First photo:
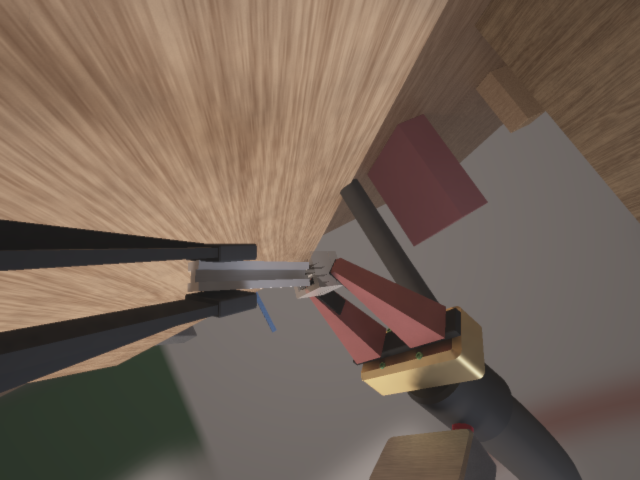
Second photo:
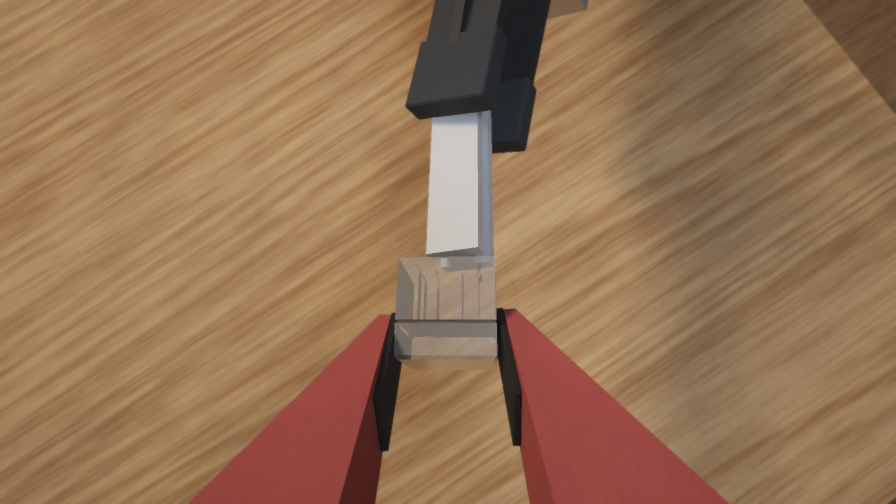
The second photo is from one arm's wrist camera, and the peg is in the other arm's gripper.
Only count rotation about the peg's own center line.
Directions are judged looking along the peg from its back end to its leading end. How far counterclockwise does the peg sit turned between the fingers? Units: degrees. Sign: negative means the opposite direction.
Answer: 9
